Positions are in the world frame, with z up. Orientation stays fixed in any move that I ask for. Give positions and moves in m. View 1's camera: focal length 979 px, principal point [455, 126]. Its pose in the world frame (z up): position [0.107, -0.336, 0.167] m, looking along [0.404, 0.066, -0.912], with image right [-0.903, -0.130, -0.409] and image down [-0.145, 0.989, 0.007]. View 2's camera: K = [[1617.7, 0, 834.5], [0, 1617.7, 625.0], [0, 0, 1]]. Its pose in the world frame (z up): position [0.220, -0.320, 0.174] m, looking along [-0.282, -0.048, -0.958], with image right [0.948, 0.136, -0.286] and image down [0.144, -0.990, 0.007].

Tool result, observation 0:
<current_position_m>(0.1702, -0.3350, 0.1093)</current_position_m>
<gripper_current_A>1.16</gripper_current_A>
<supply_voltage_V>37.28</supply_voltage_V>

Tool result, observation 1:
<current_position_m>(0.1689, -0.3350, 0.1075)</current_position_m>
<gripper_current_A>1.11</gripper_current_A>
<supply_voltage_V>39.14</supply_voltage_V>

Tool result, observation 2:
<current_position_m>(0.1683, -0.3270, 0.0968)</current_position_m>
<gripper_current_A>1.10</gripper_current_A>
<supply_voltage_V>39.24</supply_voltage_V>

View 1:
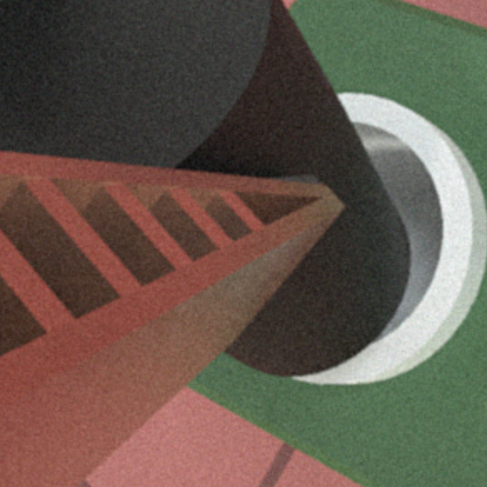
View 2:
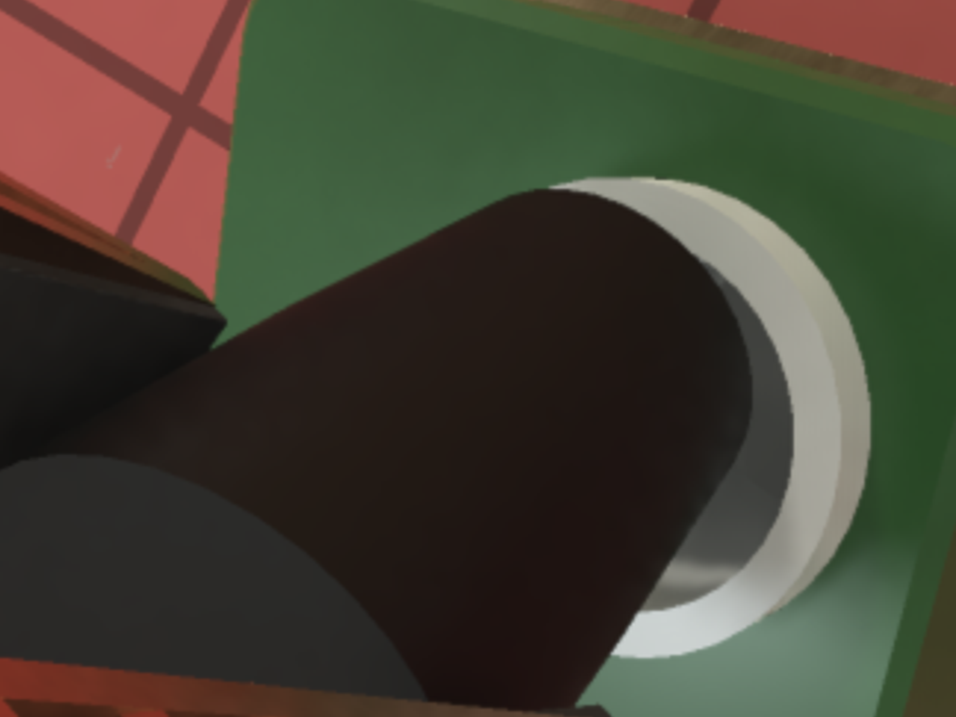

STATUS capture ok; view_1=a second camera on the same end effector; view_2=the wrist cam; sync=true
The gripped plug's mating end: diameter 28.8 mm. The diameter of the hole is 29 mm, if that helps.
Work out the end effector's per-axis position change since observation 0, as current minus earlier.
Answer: (-0.0019, 0.0080, -0.0125)
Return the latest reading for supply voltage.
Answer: 39.24 V
